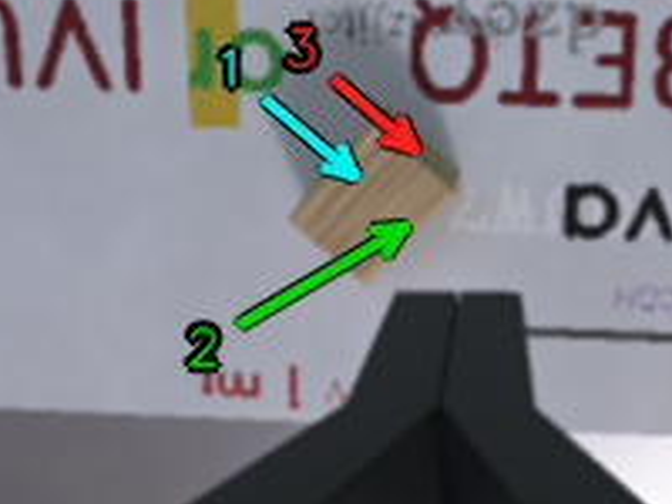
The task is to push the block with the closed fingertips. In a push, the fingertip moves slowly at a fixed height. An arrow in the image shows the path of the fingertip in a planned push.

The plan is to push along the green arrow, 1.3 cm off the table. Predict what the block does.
It slides, and turns counterclockwise by about 40° (seen from above).
